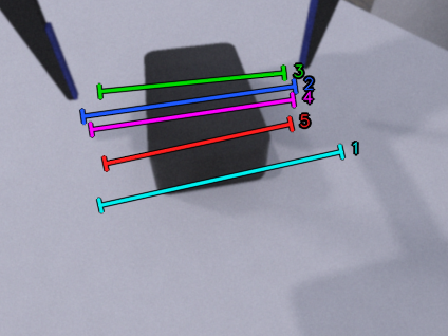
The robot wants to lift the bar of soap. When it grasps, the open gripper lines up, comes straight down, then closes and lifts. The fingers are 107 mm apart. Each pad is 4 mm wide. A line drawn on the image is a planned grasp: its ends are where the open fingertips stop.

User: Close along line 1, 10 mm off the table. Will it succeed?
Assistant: No.
